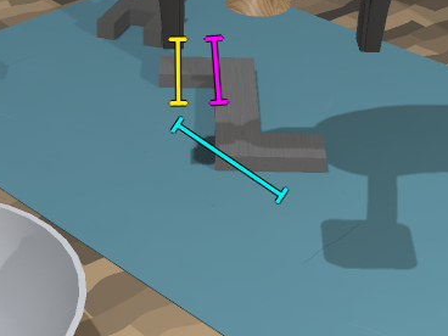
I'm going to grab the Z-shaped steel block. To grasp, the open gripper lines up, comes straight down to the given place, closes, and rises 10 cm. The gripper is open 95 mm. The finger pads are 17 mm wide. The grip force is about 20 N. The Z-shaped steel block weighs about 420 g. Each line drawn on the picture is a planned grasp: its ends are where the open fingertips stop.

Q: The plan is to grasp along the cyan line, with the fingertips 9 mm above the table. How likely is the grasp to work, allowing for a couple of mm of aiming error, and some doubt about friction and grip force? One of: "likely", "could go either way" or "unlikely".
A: unlikely
